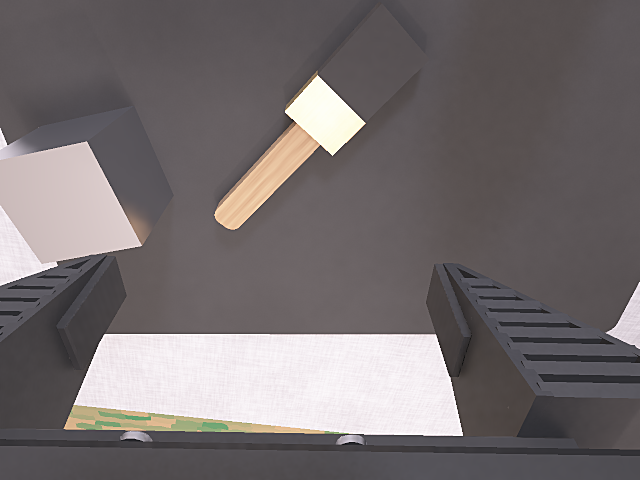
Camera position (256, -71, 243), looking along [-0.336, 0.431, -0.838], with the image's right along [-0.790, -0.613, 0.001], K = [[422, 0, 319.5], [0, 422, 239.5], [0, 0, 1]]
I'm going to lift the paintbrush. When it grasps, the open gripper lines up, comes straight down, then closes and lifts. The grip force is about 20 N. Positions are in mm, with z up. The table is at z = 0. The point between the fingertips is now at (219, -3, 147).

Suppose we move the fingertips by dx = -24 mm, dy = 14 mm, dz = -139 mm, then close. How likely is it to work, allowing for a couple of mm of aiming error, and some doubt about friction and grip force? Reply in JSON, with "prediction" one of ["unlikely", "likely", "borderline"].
{"prediction": "borderline"}
